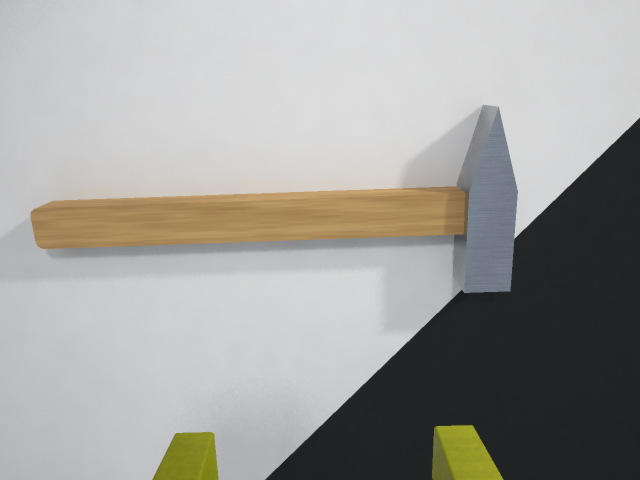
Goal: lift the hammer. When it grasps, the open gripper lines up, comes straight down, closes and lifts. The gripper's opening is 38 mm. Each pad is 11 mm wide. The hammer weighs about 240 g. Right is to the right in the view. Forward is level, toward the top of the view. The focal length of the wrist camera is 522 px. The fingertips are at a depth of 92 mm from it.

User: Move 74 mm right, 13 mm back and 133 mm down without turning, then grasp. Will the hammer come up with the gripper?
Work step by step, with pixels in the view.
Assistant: Open fingertips: (448, 269) and (537, 267)
Their height above the table: 27 mm
Way in: clear.
Between the pads: nothing. They close 6 mm short of it.
Answer: No
